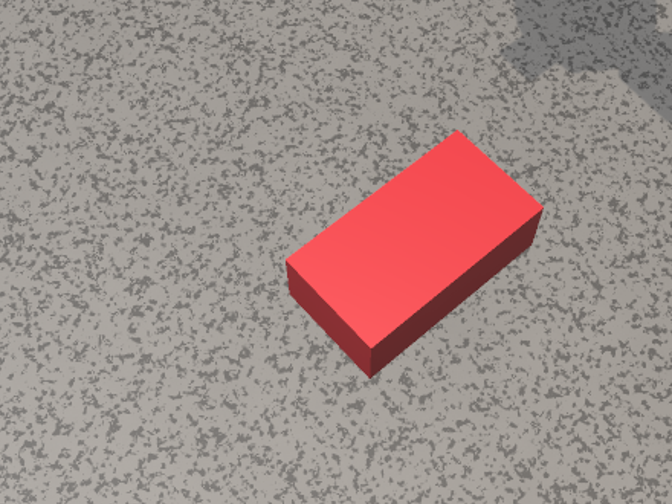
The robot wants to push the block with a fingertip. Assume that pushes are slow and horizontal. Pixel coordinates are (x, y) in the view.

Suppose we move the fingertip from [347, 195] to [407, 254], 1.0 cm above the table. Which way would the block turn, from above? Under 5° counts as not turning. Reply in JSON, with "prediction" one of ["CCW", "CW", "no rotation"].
{"prediction": "no rotation"}
